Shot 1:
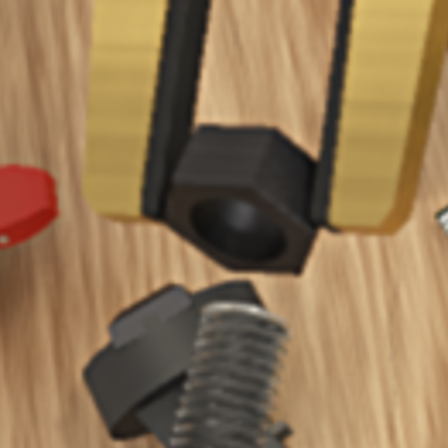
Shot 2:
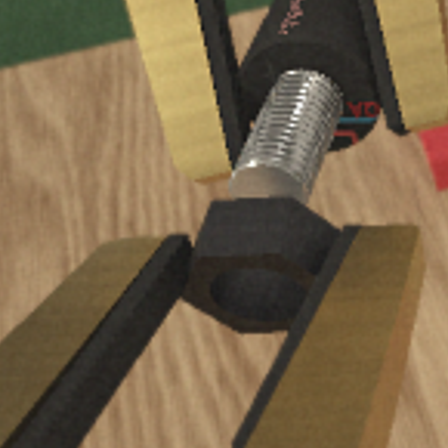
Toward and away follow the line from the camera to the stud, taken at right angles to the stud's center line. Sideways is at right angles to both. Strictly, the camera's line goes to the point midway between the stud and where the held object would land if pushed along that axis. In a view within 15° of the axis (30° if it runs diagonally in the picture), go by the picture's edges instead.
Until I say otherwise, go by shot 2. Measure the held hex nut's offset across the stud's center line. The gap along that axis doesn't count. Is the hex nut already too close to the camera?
Yes

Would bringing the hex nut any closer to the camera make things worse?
Yes

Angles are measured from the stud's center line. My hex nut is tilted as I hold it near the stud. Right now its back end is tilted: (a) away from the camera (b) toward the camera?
a

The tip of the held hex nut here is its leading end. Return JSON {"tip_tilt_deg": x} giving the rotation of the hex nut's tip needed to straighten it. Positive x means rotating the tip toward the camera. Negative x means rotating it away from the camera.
{"tip_tilt_deg": -14}

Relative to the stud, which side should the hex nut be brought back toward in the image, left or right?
Left

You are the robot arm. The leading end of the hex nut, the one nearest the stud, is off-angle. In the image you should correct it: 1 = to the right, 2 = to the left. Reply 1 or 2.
1
